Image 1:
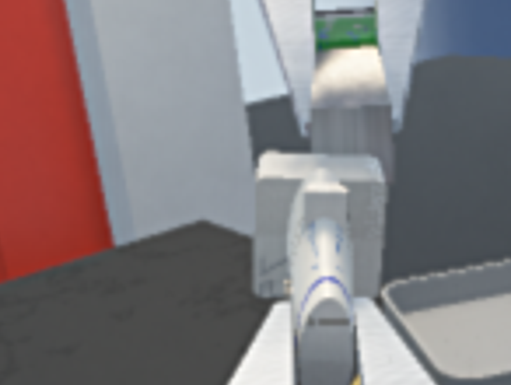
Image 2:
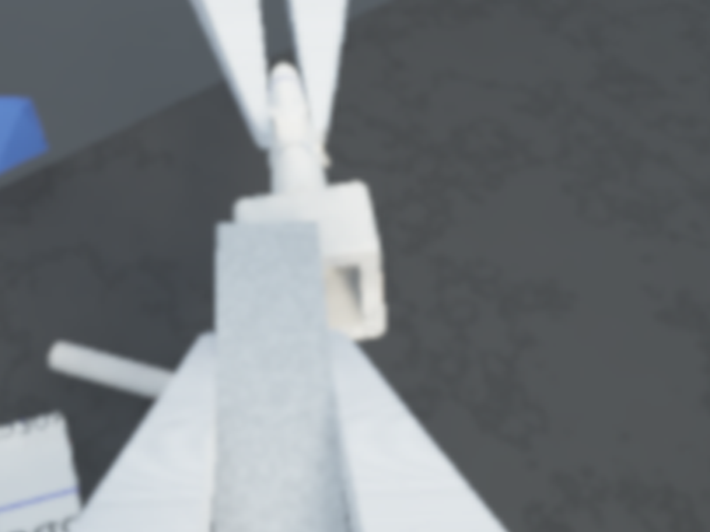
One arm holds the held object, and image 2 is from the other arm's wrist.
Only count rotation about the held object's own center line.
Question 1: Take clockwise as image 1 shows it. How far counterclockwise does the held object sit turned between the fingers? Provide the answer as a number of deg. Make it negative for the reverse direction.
-6
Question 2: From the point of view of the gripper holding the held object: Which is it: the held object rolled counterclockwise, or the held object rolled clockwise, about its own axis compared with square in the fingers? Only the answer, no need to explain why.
Clockwise
